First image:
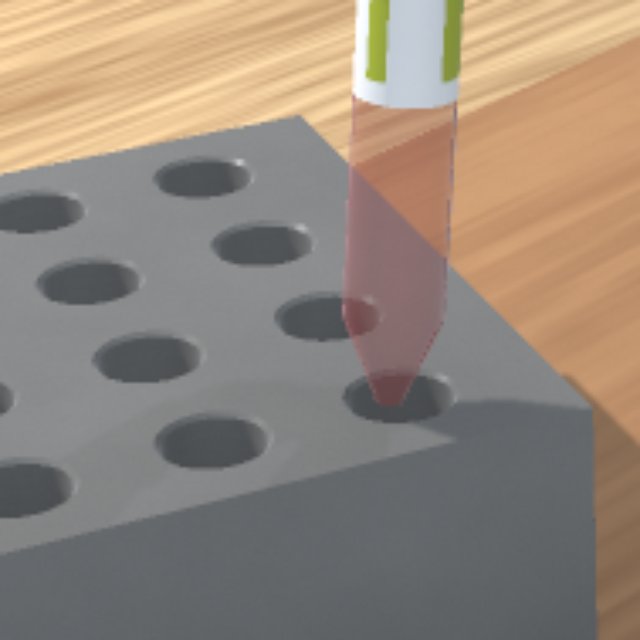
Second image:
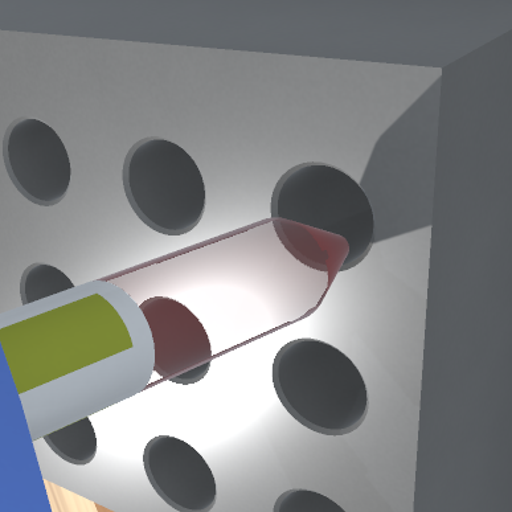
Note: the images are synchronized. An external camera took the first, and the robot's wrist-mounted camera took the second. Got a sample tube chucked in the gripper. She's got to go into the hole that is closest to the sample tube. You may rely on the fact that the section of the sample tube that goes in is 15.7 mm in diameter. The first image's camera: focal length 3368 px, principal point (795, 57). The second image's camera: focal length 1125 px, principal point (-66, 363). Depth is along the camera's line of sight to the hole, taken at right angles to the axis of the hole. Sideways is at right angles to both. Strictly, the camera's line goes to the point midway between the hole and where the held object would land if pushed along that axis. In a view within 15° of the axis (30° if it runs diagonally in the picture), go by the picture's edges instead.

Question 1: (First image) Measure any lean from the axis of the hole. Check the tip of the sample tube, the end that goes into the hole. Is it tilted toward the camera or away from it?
Toward the camera
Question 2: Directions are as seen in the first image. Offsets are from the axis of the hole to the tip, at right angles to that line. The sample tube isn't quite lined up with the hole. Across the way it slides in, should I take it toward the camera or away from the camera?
away
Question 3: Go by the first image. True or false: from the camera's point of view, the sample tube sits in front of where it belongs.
True
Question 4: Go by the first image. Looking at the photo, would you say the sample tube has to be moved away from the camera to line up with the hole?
Yes
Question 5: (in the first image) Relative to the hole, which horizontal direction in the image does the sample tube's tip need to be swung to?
Right
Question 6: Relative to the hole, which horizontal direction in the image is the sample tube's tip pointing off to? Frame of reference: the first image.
Left
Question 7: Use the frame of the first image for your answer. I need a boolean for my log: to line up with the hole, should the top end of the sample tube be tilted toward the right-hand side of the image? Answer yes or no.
no
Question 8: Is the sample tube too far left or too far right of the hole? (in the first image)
left
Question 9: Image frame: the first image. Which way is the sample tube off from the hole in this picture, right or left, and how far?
Left, 1.8 mm
